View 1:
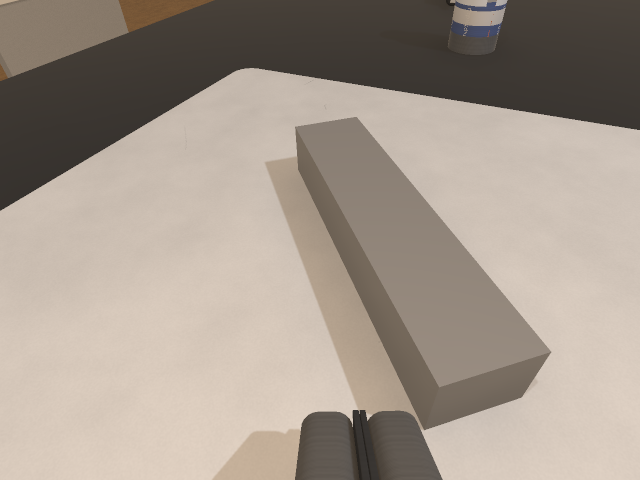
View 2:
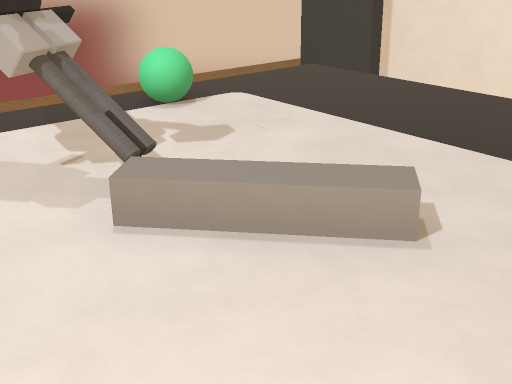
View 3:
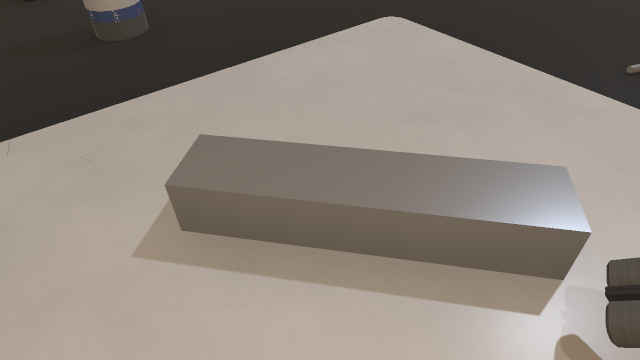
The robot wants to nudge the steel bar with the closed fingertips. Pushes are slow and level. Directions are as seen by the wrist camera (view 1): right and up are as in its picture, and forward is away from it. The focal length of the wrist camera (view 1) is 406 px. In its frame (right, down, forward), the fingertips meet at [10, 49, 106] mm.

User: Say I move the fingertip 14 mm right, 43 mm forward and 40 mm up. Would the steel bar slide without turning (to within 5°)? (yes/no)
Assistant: no

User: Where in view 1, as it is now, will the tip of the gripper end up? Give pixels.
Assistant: [386, 264]

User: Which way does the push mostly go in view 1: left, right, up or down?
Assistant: up

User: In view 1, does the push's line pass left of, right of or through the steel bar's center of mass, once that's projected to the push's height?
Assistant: Right of it

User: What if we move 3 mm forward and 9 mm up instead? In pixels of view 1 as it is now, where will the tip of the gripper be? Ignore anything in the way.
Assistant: [358, 387]
